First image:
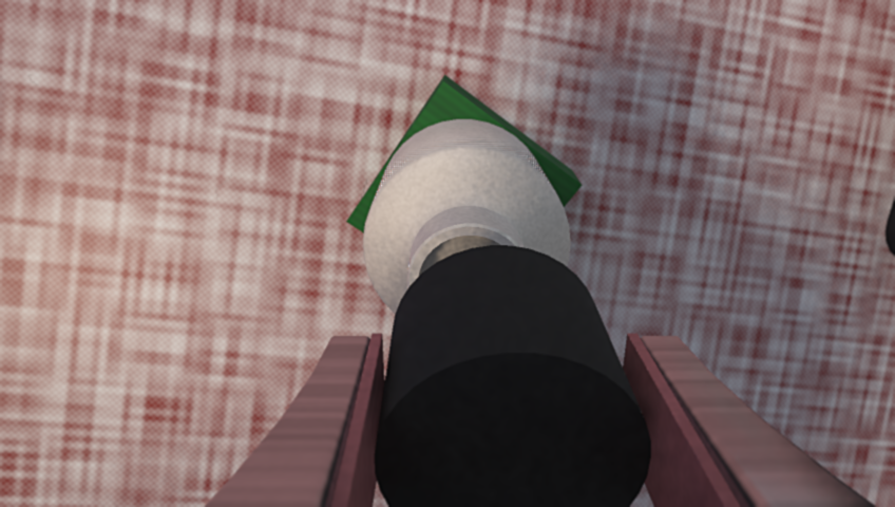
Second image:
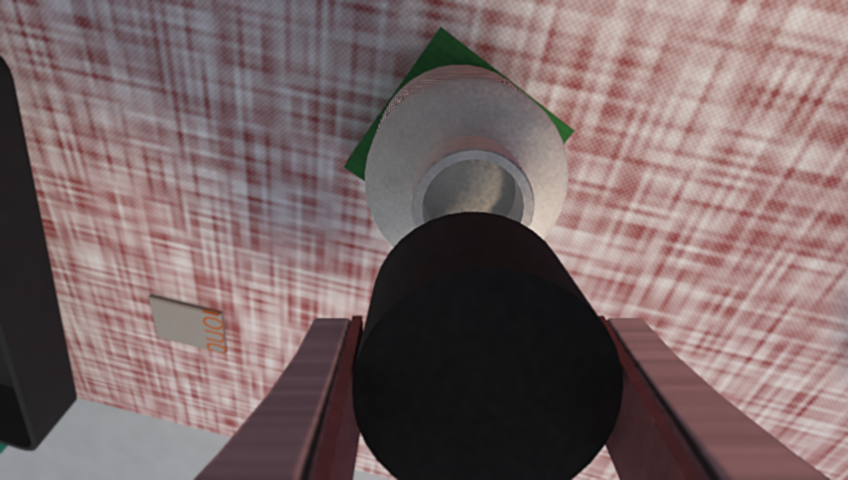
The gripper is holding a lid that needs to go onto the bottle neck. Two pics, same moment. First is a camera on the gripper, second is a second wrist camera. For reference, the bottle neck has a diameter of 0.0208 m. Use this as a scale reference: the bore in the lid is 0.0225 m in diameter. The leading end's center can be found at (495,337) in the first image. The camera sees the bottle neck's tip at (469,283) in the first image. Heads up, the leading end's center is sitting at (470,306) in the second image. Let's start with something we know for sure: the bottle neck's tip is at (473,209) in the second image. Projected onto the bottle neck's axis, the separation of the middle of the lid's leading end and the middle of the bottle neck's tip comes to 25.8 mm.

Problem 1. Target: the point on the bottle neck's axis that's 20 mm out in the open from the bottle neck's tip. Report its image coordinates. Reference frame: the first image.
(474,345)
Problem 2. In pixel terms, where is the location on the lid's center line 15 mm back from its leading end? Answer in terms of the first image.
(506,421)
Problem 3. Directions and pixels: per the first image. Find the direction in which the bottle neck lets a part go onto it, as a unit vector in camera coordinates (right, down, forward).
[0.00, -0.37, 0.93]
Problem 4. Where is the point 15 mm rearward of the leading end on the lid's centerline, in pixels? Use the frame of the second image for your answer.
(481,364)
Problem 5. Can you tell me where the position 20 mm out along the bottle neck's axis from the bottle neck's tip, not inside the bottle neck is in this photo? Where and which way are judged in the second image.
(484,256)
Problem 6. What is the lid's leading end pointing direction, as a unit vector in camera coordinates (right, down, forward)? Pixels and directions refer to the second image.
[0.00, -0.29, 0.96]
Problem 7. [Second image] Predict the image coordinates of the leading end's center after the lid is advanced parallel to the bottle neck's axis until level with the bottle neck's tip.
(458,234)
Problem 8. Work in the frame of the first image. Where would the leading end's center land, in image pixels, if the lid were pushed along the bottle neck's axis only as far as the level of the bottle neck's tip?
(483,258)
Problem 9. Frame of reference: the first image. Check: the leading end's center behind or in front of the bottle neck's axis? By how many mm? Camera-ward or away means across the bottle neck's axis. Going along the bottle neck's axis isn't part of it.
4.2 mm in front
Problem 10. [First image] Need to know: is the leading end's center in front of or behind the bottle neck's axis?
In front
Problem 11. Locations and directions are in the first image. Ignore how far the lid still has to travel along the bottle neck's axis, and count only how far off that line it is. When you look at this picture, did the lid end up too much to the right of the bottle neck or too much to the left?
right
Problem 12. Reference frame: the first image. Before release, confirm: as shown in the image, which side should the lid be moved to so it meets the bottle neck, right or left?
Left
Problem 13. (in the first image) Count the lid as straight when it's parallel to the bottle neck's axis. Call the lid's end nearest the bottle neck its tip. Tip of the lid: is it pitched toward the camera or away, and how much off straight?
Toward, 5°
